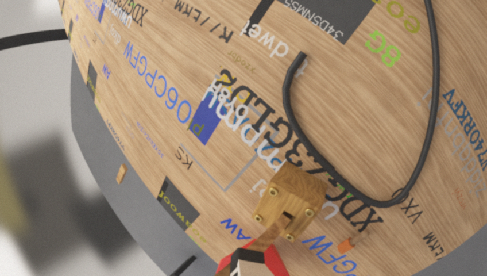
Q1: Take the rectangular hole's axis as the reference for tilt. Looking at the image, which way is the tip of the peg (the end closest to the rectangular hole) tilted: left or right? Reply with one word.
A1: right
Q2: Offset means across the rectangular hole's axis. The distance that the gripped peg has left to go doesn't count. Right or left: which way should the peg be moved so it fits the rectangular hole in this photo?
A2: right
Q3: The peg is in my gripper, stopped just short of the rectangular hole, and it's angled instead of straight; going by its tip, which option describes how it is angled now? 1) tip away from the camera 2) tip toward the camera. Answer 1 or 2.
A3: 1
